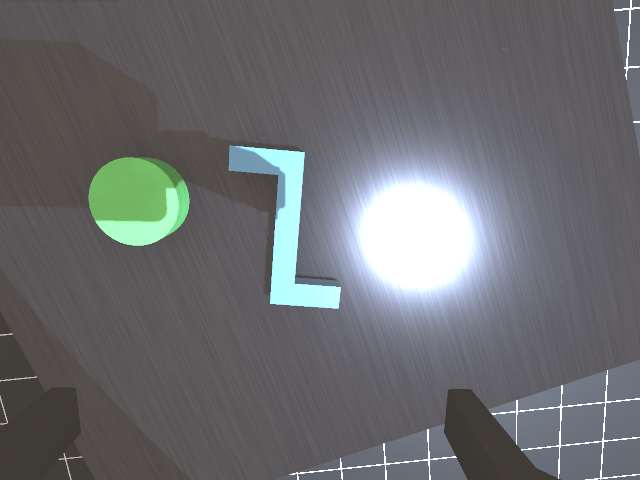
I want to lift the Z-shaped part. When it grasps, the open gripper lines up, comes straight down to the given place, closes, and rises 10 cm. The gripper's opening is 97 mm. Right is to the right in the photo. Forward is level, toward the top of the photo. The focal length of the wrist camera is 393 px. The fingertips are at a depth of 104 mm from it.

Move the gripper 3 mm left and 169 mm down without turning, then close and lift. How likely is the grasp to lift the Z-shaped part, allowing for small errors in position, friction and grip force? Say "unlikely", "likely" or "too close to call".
likely

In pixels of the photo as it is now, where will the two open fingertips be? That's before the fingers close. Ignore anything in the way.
(215, 254) and (357, 256)

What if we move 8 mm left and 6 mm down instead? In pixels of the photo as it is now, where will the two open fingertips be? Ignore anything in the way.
(62, 398) and (412, 399)
